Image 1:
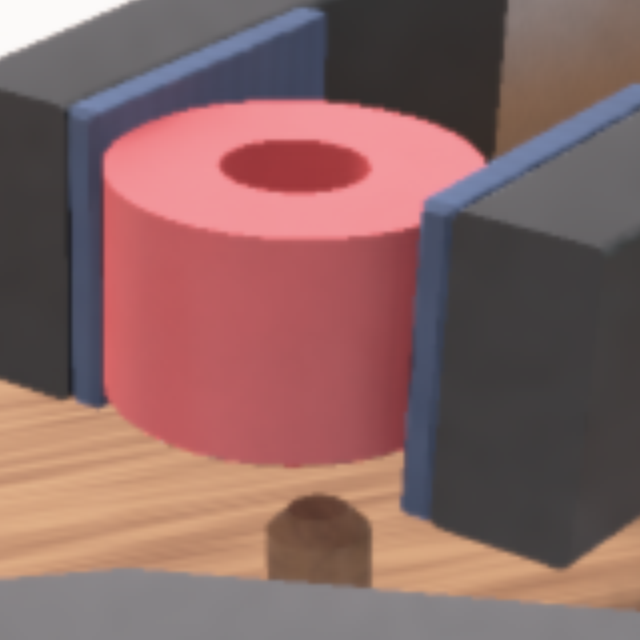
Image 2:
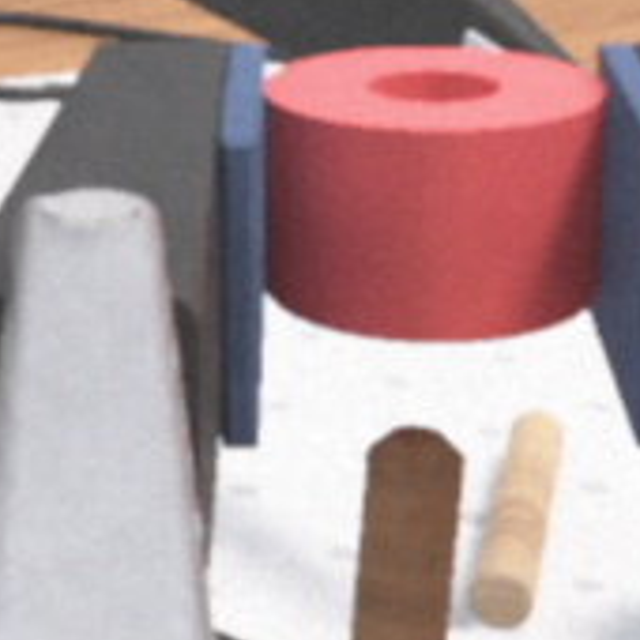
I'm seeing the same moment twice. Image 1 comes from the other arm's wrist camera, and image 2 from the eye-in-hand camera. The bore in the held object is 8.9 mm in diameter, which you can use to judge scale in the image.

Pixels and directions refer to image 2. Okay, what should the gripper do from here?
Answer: Tilt the held object's back end 4° right, pivoting on its lower end. Shift the held object 3 mm towards the camera. Then guide it straight on.
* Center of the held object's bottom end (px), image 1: (286, 386)
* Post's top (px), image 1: (318, 507)
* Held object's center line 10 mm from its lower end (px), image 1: (292, 231)
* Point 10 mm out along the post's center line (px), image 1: (315, 360)
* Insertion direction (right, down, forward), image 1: [0.05, 0.85, 0.52]
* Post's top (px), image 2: (417, 435)
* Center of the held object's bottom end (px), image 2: (430, 289)
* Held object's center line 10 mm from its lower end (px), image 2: (432, 145)
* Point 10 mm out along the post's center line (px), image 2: (431, 294)
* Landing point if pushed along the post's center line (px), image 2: (418, 418)
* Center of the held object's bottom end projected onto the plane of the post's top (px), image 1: (289, 524)
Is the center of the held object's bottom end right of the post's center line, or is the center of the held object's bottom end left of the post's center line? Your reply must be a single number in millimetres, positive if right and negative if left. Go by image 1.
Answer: -2
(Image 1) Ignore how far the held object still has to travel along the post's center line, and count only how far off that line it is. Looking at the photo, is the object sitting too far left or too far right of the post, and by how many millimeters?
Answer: Too far left, 2 mm
